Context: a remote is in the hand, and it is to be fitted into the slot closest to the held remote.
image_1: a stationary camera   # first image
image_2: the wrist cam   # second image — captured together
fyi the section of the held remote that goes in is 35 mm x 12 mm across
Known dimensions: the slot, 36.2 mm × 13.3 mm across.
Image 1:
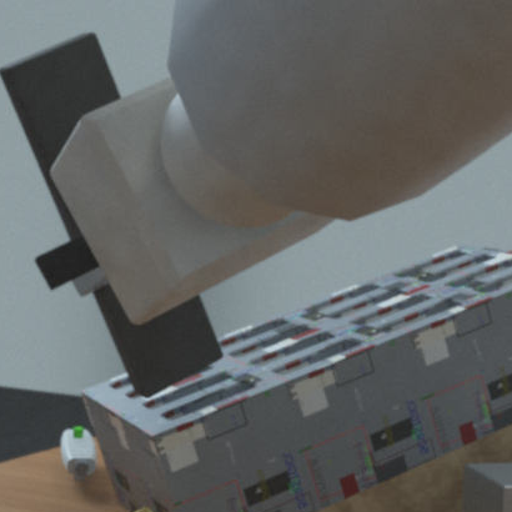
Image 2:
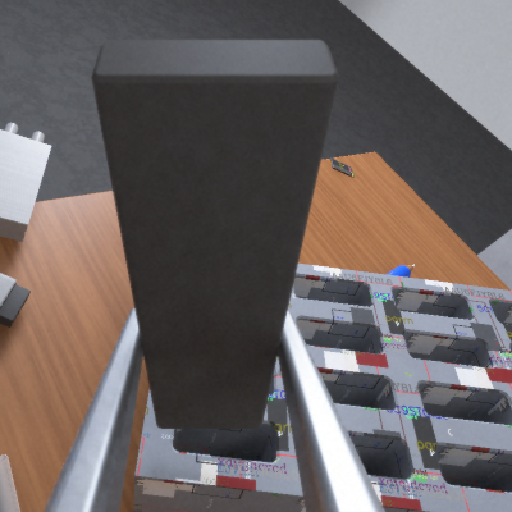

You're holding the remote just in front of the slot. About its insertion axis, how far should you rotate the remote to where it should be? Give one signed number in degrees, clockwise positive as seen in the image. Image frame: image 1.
+5°
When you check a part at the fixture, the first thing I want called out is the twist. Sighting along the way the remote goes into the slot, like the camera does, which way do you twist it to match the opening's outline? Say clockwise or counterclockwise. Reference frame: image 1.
clockwise
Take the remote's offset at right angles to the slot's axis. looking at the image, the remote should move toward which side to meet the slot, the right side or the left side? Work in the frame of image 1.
the right side
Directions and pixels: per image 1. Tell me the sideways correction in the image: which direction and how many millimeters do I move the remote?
Right, 8 mm
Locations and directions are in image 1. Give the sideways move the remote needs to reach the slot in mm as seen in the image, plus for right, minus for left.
+8 mm
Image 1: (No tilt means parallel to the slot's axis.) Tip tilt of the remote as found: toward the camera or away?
As found, the tip is tilted 6° away from the camera.
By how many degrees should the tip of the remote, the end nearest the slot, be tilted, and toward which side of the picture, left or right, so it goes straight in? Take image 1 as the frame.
4° to the left
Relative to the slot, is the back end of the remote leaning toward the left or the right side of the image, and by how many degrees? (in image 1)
Toward the left side, 4 degrees
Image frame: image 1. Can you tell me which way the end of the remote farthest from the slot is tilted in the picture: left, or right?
Left
